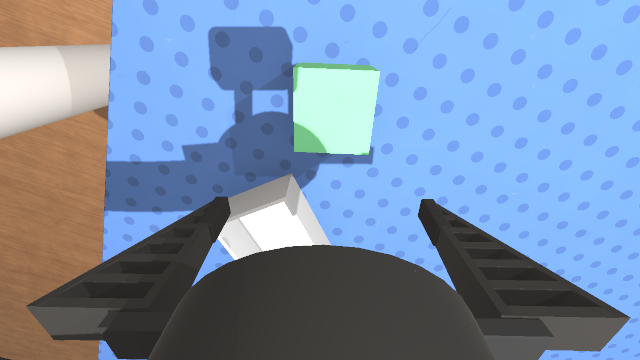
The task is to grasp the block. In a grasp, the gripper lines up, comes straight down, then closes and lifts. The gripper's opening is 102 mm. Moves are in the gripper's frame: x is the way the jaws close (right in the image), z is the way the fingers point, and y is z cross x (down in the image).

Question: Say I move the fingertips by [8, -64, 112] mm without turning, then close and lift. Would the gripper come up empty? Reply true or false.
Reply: true

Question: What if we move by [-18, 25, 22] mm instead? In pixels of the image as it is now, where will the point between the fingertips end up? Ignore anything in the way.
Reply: [296, 219]

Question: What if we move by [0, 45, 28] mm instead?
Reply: [323, 236]

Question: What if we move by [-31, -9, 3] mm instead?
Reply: [266, 189]

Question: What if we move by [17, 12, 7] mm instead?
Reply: [352, 217]

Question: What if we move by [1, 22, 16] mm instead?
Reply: [324, 221]

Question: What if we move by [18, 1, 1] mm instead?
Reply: [357, 207]

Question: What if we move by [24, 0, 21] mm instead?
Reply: [364, 186]

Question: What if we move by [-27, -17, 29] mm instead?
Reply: [280, 155]
